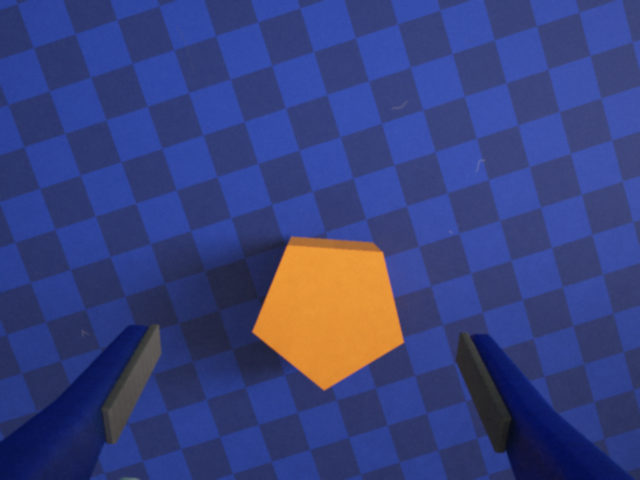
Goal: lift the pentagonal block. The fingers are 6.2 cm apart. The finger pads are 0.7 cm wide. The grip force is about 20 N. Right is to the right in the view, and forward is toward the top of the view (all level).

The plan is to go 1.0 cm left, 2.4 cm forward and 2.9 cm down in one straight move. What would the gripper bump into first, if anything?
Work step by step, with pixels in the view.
Path of the gripper's tip: (309, 342) to (270, 218)
Height above the table: 6.3 cm to 3.4 cm
Nothing is in the way.
Answer: Nothing
